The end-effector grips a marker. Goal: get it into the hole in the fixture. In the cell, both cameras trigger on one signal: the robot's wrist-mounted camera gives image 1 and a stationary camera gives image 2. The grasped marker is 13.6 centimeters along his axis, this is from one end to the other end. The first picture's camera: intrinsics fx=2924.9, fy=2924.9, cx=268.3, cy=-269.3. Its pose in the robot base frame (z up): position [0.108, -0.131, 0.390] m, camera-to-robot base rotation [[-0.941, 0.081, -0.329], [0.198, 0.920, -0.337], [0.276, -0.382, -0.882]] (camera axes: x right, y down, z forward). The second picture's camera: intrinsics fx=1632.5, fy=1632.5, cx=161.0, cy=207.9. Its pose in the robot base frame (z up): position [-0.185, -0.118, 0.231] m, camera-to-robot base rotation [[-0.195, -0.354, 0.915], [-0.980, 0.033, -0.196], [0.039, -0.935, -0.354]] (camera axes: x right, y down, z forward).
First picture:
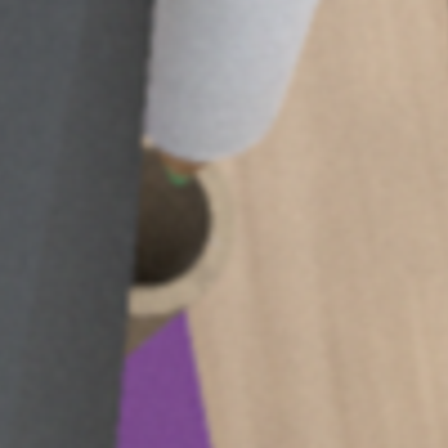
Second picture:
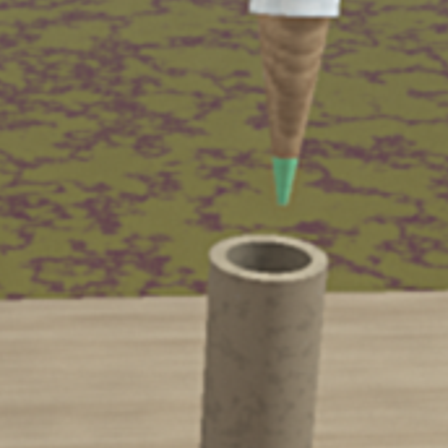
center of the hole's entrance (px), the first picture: (141, 216)
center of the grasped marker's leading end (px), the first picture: (178, 176)
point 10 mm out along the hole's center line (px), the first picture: (168, 189)
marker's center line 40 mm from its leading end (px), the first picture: (215, 37)
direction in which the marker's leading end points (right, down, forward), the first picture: [-0.10, 0.40, 0.91]
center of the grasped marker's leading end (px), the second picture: (282, 204)
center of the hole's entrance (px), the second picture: (268, 257)
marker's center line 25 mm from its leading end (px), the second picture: (292, 36)
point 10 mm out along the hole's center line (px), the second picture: (272, 195)
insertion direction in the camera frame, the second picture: [-0.04, 0.93, 0.35]
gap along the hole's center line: 9.1 mm
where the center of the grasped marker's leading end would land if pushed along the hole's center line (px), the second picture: (278, 260)
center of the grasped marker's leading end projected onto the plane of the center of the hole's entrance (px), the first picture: (153, 201)
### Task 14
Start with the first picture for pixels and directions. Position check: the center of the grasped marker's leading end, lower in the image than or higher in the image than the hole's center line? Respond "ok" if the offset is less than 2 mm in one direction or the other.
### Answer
ok
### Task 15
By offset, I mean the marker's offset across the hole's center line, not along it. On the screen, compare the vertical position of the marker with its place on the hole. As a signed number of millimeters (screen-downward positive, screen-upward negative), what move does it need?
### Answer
+1.4 mm
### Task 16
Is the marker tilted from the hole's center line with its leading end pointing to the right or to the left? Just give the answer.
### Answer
right
